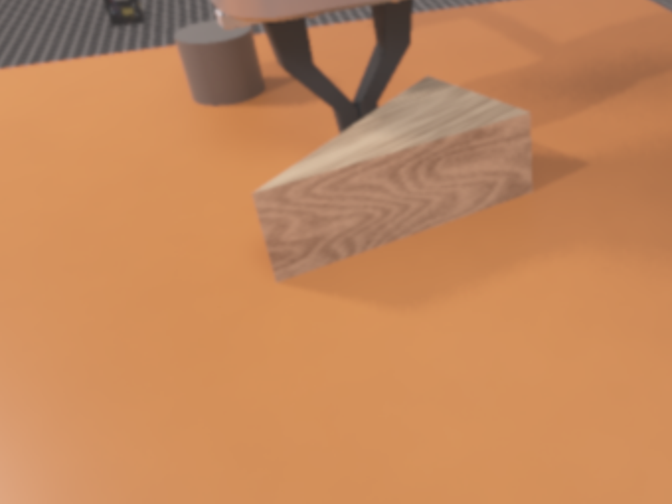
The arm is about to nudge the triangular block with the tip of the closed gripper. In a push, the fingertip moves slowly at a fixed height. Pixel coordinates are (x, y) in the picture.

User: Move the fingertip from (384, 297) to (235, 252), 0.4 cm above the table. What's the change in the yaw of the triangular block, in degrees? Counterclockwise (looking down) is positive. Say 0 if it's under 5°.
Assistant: -20
